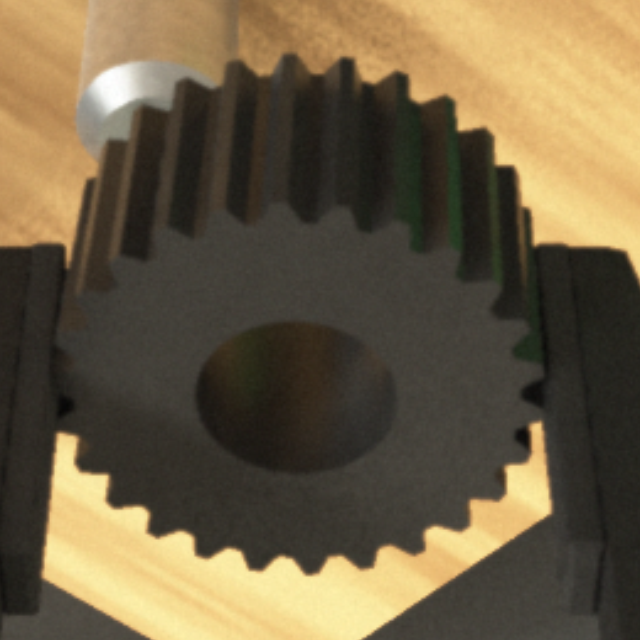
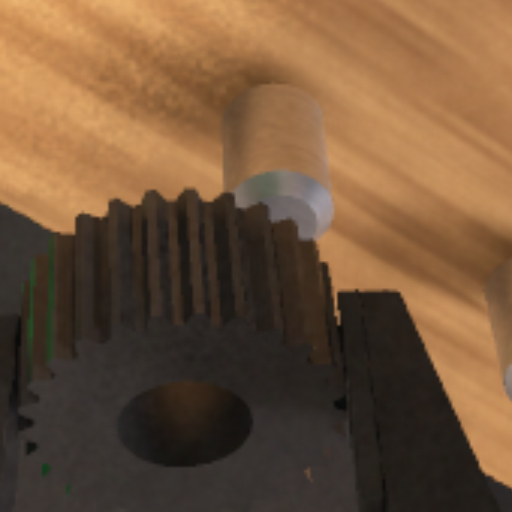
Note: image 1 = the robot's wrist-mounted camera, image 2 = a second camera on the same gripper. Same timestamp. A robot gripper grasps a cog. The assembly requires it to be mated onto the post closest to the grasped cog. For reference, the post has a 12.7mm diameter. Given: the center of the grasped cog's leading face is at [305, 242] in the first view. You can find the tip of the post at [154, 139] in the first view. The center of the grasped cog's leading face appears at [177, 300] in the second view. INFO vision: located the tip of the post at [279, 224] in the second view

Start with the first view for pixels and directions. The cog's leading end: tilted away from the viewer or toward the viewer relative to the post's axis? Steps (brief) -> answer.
If it were straight, the cog would be seen about 43° from end-on
It's seen about 39° from end-on
Its rear end leans 43 - 39 = 4° toward the viewer, so its leading end points away from the viewer
Final answer: away
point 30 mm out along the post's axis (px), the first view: [133, 425]
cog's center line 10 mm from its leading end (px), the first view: [300, 329]
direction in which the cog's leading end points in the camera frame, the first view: [0.04, -0.55, 0.84]
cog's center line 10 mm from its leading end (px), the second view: [181, 370]
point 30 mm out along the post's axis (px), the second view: [294, 418]
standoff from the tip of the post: 11.6 mm
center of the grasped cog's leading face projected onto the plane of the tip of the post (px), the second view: [177, 231]
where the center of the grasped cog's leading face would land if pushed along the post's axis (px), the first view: [304, 140]
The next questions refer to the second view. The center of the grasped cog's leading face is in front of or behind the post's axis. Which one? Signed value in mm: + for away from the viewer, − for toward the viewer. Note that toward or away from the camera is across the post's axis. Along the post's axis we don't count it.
0.5
